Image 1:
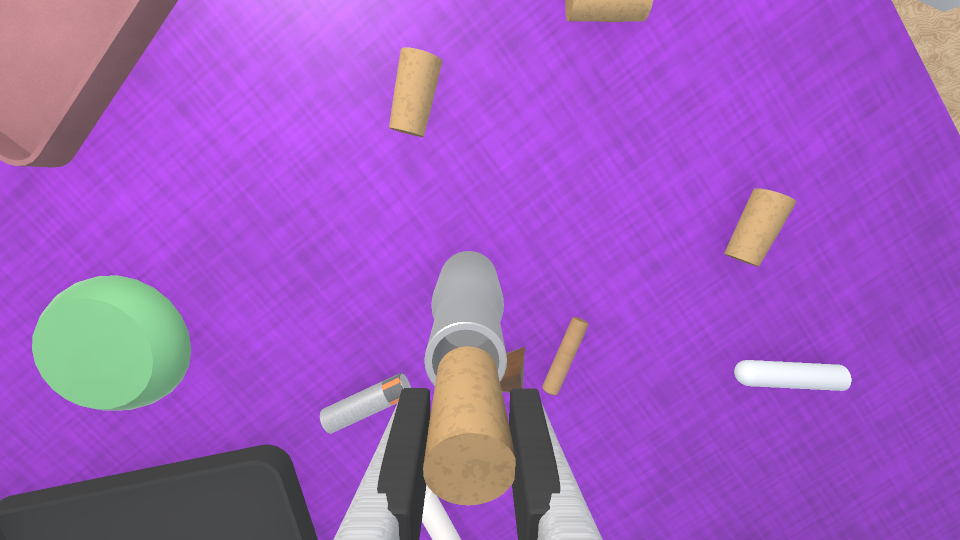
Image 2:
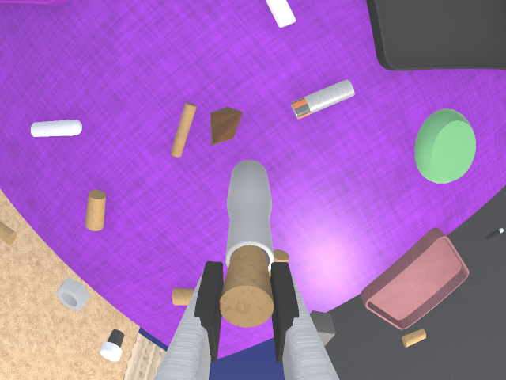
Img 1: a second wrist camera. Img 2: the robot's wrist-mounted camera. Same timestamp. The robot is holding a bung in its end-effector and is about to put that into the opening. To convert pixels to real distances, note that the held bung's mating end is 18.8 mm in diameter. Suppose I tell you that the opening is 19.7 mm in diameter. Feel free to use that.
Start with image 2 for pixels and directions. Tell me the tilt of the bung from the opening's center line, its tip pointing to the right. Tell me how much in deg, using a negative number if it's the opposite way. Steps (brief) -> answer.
Tip at (248, 261)
30 mm back along its center line: (246, 298)
If it were straight, that would be at (248, 308)
The difference has a component of 2.1 px to the left
At about 2.59 px/mm, that's 2.1 / 2.59 = 0.8 mm
Its back end leans asin(0.8 / 30) = 2° that way, so its tip points to the right
Answer: +2
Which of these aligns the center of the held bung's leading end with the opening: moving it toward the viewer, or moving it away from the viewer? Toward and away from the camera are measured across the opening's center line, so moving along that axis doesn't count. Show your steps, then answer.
Image 2: tip at (248, 261), opening at (249, 261)
Image 1: tip at (467, 372), opening at (465, 361)
Let g be the gap along the axis, d the offset away from image 2's camera, and s the offset to the right in image 2
s ≈ -0.5 mm
In image 2 it looks -0.1 mm out along the axis: 0.63 g + 0.78 d = -0.1
In image 1 it looks 3.0 mm out along the axis: 0.39 g - 0.92 d + 0.04 s = 3.0
Solving: g = 2.6 mm, d = -2.2 mm
Answer: away
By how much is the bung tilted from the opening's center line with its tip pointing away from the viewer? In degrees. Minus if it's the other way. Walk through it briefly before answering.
If it were straight, the bung would be seen about 39° from end-on
It's seen about 29° from end-on
Its back end leans 39 - 29 = 10° toward the viewer, so its tip points away from the viewer
Answer: +10
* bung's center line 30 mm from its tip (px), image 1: (469, 449)
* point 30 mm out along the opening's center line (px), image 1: (463, 414)
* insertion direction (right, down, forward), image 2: [-0.01, -0.41, 0.91]
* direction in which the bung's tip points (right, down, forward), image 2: [0.01, -0.24, 0.97]
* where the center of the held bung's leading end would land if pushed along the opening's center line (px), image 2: (248, 257)
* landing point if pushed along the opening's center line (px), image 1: (467, 368)
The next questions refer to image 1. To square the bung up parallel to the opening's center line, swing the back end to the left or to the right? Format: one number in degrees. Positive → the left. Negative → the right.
+2
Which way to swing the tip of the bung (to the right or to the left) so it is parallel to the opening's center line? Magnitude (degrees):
right, 2°
